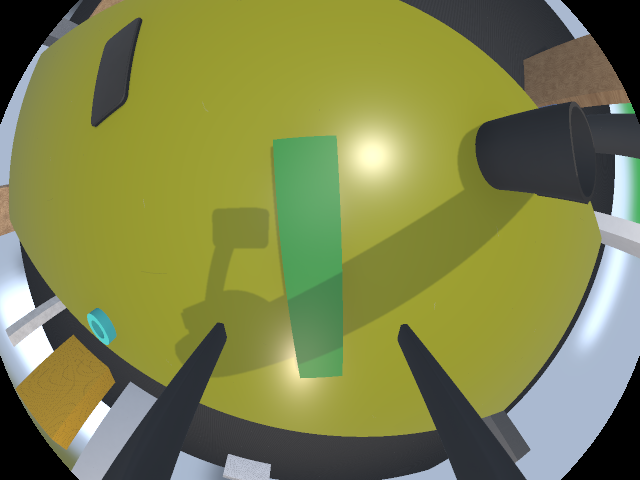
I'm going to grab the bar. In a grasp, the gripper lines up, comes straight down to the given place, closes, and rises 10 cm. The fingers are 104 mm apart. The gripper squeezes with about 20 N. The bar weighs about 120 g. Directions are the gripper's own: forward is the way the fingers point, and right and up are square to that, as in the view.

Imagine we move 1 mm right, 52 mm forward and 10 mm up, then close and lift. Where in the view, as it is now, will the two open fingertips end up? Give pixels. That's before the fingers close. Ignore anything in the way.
[248, 280] and [379, 281]

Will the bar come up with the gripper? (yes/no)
yes

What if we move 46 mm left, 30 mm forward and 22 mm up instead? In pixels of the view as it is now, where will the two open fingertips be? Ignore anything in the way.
[180, 274] and [321, 280]

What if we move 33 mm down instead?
[235, 366] and [388, 367]

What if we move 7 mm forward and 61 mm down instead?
[245, 383] and [378, 383]

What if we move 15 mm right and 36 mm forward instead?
[261, 302] and [401, 301]
